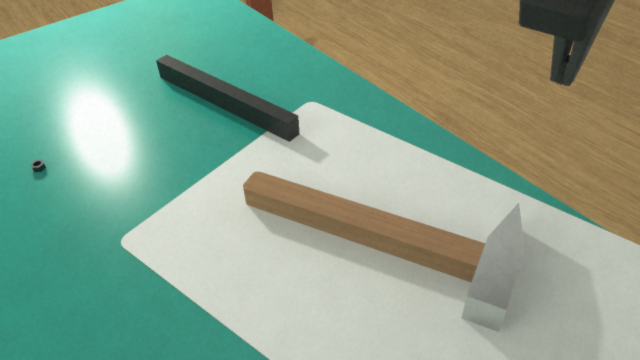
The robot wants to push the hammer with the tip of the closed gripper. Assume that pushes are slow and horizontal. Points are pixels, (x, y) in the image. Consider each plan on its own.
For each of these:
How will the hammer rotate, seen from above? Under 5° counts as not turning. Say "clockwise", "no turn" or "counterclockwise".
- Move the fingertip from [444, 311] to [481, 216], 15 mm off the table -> clockwise
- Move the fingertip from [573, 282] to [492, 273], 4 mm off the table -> no turn
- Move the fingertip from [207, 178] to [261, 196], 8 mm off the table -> no turn
